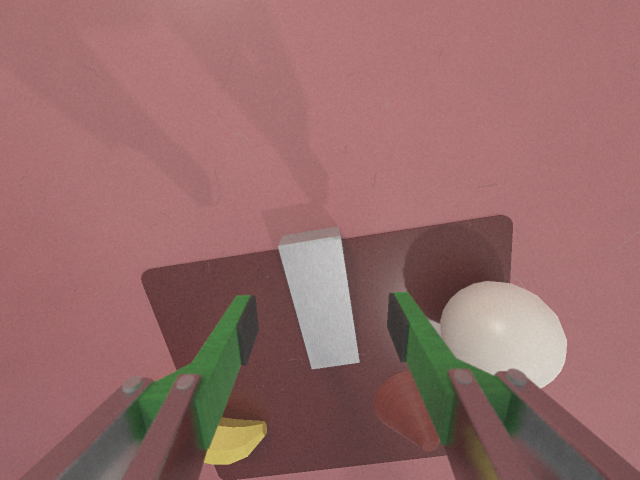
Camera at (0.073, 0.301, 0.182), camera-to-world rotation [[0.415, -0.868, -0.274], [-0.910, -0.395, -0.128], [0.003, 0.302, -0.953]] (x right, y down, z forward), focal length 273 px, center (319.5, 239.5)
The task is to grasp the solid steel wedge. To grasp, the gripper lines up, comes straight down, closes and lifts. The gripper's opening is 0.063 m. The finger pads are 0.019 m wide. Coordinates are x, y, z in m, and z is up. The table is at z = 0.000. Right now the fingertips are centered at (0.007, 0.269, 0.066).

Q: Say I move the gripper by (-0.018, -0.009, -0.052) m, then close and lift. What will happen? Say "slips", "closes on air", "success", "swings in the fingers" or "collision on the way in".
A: slips

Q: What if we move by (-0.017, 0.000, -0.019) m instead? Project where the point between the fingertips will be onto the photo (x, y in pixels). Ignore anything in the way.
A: (309, 317)

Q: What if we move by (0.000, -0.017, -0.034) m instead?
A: (347, 291)

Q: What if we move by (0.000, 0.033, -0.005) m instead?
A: (261, 281)

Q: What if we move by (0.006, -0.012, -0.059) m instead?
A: (341, 264)

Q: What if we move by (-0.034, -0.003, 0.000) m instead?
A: (299, 365)

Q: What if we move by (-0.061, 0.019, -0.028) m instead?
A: (254, 353)
